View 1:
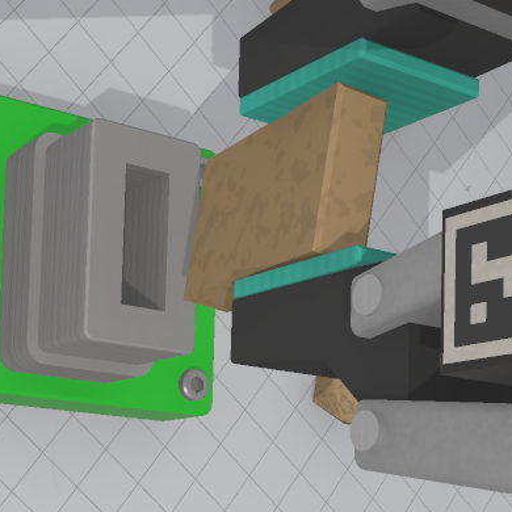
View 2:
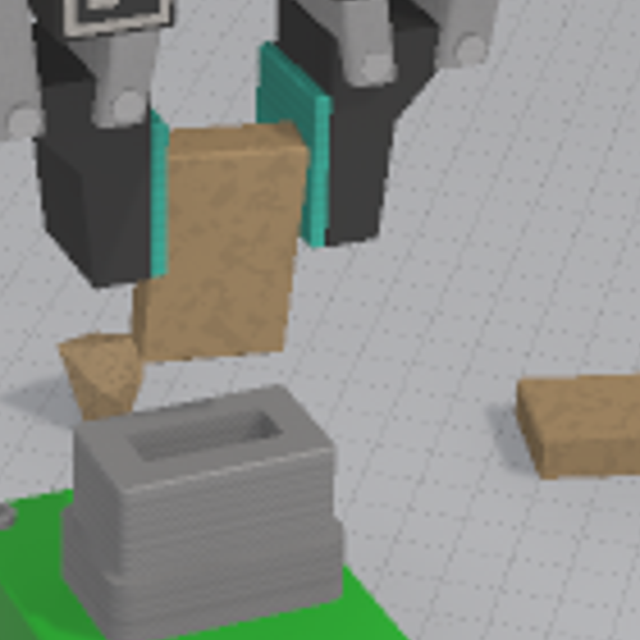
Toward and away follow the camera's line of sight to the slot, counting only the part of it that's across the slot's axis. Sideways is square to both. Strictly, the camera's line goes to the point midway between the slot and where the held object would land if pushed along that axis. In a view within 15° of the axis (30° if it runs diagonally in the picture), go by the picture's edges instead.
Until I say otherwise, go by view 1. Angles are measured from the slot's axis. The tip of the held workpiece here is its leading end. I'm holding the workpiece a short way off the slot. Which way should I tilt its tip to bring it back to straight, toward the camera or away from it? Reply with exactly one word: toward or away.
toward
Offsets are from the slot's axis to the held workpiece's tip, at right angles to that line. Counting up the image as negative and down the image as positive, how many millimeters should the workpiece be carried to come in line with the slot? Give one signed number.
-3.6 mm
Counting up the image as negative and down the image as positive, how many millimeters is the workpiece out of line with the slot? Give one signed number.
+3.6 mm
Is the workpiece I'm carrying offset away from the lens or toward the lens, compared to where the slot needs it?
It's offset away from the lens.
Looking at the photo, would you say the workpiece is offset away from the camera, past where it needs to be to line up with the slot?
Yes
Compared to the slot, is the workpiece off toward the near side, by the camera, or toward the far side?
Toward the far side, 3.0 mm.
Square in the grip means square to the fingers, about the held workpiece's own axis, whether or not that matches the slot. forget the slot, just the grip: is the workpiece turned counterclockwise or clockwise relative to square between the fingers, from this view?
clockwise
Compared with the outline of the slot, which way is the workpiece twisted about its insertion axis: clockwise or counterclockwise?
It's twisted clockwise.
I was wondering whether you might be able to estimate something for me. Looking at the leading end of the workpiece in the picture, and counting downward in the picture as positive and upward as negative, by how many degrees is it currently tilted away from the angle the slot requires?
+3°
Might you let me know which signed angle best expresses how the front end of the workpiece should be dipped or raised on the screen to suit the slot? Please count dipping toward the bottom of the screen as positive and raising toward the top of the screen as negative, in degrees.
-3°
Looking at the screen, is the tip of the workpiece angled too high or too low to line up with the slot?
Too low
